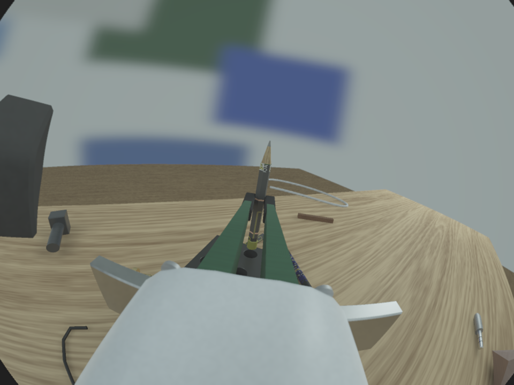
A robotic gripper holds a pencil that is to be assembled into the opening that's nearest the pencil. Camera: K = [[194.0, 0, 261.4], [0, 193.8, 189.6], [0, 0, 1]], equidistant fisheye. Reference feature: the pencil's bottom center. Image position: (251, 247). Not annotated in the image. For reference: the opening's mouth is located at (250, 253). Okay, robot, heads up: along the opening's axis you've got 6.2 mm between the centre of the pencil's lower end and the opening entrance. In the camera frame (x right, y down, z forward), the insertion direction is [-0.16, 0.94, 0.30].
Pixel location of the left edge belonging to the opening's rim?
(243, 252)
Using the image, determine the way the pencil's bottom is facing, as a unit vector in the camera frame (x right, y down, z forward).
[-0.16, 0.94, 0.30]
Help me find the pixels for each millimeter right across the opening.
1.1
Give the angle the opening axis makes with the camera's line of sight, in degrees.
54
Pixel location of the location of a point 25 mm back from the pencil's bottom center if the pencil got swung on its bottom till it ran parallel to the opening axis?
(255, 223)
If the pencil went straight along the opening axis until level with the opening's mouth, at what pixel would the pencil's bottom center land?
(250, 253)
